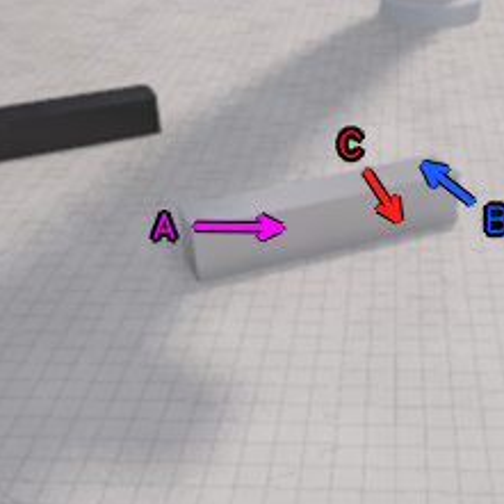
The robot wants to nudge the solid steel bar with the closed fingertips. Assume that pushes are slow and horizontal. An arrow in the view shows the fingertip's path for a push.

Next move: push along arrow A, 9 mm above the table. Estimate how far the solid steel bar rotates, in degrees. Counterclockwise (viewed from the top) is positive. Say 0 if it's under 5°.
12
